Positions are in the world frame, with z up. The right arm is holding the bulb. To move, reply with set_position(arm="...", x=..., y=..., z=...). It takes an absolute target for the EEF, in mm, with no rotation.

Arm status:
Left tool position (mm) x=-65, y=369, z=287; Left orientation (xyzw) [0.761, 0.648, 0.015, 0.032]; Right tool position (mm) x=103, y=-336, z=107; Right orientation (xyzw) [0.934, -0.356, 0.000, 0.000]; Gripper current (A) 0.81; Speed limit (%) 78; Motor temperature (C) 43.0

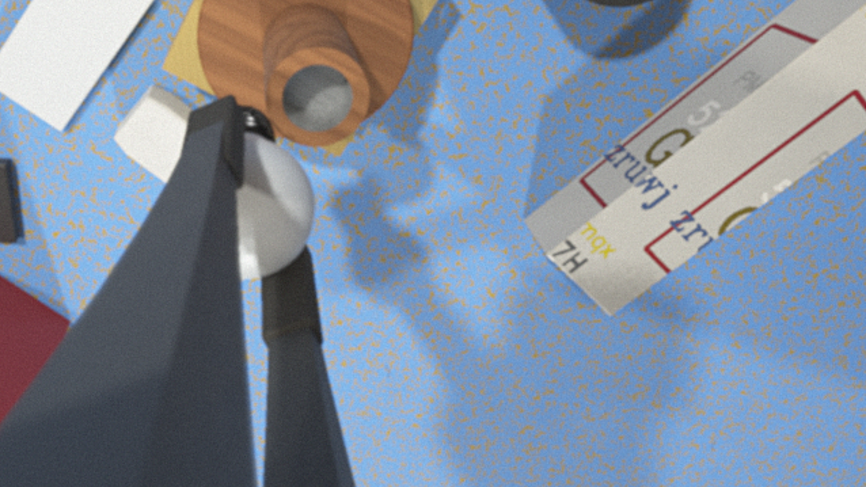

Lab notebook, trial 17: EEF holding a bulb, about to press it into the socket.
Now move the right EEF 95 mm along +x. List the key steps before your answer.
Now at x=103, y=-336, z=107
Move by x=95, y=0, z=0
x: 103 + 95 = 198
y: -336 + 0 = -336
z: 107 + 0 = 107
So: set_position(arm="right", x=198, y=-336, z=107)
